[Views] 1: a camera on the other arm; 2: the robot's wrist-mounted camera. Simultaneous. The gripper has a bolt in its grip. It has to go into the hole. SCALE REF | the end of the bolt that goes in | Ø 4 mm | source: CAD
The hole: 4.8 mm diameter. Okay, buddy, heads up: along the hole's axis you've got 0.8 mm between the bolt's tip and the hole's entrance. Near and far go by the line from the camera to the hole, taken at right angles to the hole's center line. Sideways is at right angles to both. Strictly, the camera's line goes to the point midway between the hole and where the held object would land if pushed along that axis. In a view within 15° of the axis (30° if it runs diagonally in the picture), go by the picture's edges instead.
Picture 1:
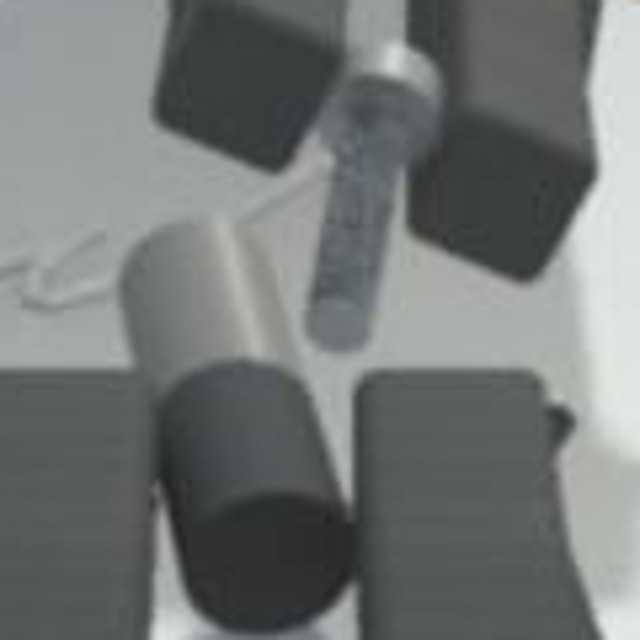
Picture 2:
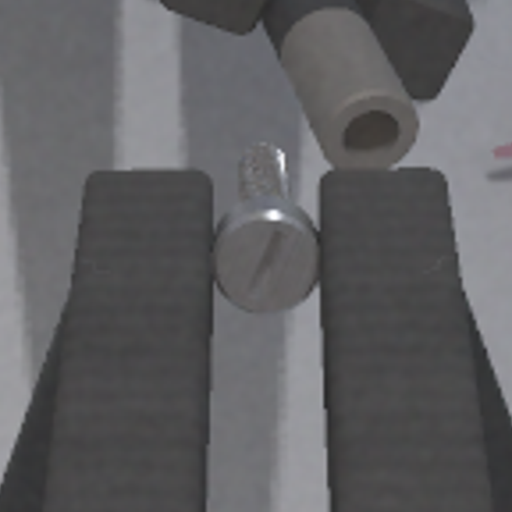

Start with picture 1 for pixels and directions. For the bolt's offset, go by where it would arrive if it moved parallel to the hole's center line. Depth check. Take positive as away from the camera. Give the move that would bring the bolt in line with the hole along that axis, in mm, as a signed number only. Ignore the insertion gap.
-6.4
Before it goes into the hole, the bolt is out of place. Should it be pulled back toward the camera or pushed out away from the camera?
Pulled back
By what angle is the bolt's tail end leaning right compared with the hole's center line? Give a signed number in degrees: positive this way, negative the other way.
20
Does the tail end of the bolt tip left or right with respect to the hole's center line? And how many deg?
Right, 20°
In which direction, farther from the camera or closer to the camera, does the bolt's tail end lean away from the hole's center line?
Closer
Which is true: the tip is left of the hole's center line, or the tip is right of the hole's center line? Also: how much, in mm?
Right, 6.6 mm
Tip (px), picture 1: (336, 330)
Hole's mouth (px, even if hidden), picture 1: (193, 280)
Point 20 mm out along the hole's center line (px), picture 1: (143, 97)
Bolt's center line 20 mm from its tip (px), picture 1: (380, 99)
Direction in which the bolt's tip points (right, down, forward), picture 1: [-0.15, 0.61, -0.78]
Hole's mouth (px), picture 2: (371, 135)
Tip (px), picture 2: (262, 165)
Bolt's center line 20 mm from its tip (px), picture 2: (266, 258)
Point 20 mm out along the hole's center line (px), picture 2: (450, 289)
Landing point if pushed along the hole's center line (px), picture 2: (260, 159)
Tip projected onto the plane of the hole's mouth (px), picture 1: (339, 338)
